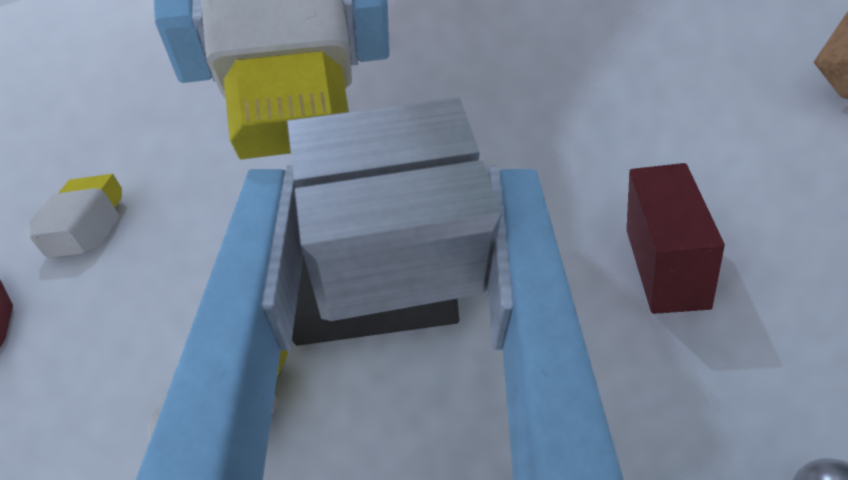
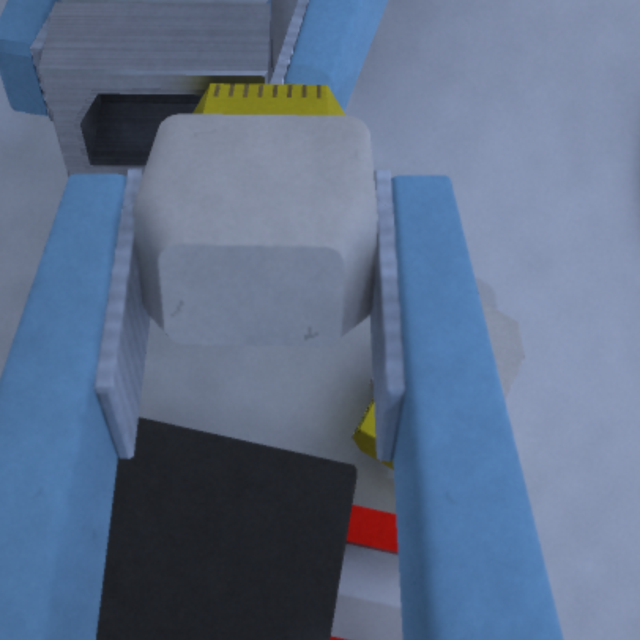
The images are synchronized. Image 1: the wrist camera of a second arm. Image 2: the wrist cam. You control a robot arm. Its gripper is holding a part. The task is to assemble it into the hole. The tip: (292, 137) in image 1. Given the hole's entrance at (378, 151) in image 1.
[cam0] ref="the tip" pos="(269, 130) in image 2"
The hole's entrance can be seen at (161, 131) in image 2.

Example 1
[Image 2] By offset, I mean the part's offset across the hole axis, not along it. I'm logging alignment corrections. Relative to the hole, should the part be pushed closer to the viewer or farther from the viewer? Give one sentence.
It should be pushed farther from the viewer.
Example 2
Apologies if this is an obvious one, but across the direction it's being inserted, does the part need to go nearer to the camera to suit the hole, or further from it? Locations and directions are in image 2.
further
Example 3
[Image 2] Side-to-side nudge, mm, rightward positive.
-13.0 mm
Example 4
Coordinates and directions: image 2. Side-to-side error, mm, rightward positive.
13.0 mm
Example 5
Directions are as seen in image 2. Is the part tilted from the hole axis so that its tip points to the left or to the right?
Right
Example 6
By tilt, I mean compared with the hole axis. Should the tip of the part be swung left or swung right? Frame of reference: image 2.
It should be swung left.
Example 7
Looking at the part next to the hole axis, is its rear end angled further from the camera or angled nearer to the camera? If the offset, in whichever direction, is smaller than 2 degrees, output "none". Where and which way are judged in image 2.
Nearer
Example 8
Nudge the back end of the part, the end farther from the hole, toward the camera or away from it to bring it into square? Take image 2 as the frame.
Away from it
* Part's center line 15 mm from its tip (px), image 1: (282, 57)
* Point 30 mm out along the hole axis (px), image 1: (353, 42)
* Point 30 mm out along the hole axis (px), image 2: (135, 337)
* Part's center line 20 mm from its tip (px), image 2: (260, 216)
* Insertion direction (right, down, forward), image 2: [0.02, -0.81, 0.59]
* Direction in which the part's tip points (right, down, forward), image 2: [0.03, -0.56, 0.83]
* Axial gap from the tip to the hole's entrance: 2.8 mm
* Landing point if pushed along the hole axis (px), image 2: (269, 114)
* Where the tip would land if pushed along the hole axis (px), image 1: (293, 149)
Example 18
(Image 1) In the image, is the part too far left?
Yes
